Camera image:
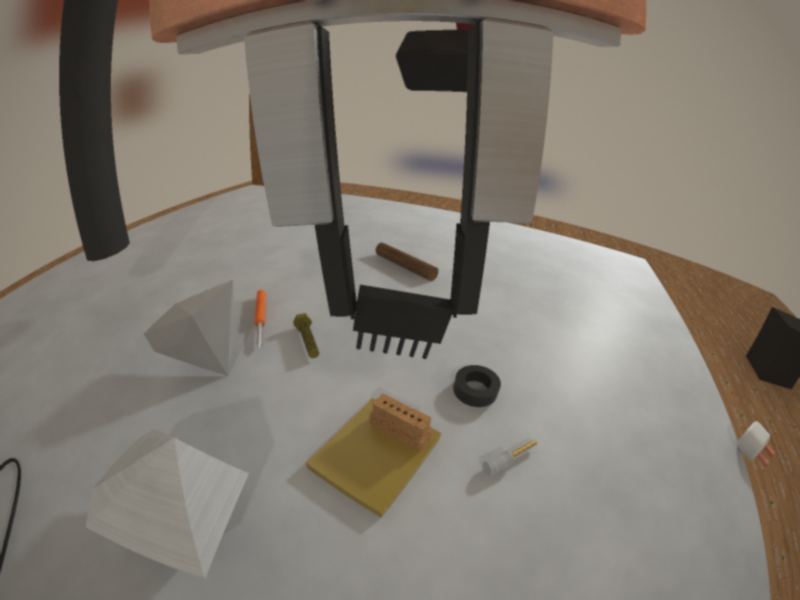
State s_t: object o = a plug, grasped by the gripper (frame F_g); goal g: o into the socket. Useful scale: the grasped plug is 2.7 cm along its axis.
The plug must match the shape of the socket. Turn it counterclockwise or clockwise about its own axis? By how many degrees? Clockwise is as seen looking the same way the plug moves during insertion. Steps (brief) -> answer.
Across its bottom, its midline runs from (356, 347) to (426, 357)
Matched to the socket, that would run from (364, 334) to (421, 371)
So it's rolled about 33° counterclockwise
So: clockwise, 33°
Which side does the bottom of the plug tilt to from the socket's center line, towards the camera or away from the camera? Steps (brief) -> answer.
If it were straight, the plug would be seen about 50° from end-on
It's seen about 43° from end-on
Its back end leans 50 - 43 = 7° towards the camera, so its bottom points away from the camera
So: away
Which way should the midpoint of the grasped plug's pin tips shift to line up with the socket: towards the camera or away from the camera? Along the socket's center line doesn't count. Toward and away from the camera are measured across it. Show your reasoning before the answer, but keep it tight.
Bottom at (391, 352), socket at (401, 410)
Gap along the axis ≈ 81.8 mm
Pushed straight in, it lands at (385, 465)
Its miss has a component of 56.0 px towards the camera
Scale that way ≈ 1.35 px/mm
Offset = 56.0 / 1.35 = 41.5 mm
So: away
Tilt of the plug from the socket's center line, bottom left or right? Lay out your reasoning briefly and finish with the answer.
Bottom at (391, 352)
20 mm back along its center line: (402, 313)
If it were straight, that would be at (394, 308)
The difference has a component of 8.4 px right
At about 2.93 px/mm, that's 8.4 / 2.93 = 2.9 mm
Its back end leans asin(2.9 / 20) = 8° that way, so its bottom points left
So: left
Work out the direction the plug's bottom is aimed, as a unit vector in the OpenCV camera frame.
[-0.19, 0.77, 0.61]
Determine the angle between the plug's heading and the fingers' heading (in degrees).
12°
